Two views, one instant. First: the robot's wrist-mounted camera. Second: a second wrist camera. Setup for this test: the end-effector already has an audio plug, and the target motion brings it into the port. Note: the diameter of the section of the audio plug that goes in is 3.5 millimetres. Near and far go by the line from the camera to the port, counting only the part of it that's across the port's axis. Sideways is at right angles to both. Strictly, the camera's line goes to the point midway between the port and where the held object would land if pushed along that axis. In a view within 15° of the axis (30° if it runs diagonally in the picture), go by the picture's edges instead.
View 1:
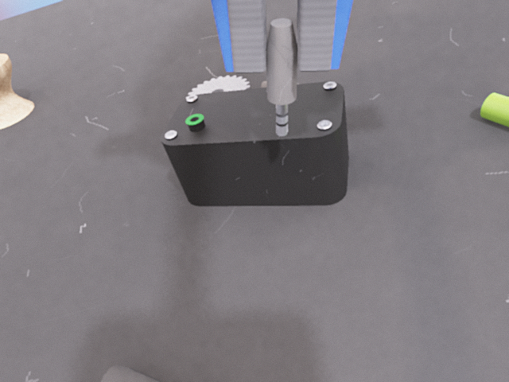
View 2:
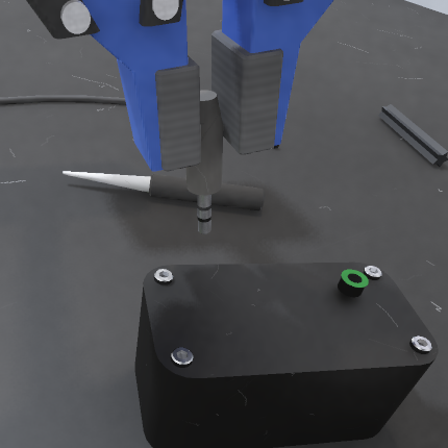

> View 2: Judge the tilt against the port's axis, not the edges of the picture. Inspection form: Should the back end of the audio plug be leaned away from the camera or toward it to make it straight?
The back end should be leaned 4.0° away from the camera.
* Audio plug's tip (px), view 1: (281, 134)
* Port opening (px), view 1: (194, 119)
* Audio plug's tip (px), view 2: (204, 231)
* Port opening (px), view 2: (354, 278)
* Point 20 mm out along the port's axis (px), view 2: (386, 214)
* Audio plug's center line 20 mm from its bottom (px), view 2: (204, 163)
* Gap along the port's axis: 2.7 mm
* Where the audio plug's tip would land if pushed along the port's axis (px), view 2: (202, 239)
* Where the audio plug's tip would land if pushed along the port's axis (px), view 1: (283, 140)
